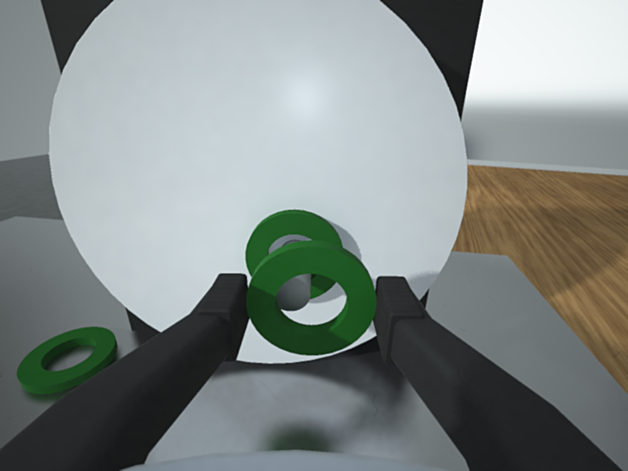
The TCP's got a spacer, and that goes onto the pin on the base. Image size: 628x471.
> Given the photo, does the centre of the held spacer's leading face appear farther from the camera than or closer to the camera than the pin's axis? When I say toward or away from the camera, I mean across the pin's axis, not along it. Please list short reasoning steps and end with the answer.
Leading end at (311, 296), pin at (289, 294)
Gap along the axis ≈ 2.8 mm
Pushed straight on, it lands at (311, 290)
Its miss has a component of 5.4 px closer to the camera
Scale that way ≈ 2.89 px/mm
Offset = 5.4 / 2.89 = 1.9 mm
Final answer: closer

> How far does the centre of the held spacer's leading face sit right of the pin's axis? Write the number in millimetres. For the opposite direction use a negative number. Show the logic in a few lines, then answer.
Leading end at (311, 296), pin at (289, 294)
Gap along the axis ≈ 2.8 mm
Pushed straight on, it lands at (311, 290)
Its miss has a component of 21.4 px right
Scale that way ≈ 3.44 px/mm
Offset = 21.4 / 3.44 = 6.2 mm
Final answer: 6.2
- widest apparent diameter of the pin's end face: 41 px
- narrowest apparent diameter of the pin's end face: 34 px
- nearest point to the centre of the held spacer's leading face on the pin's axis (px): (289, 300)
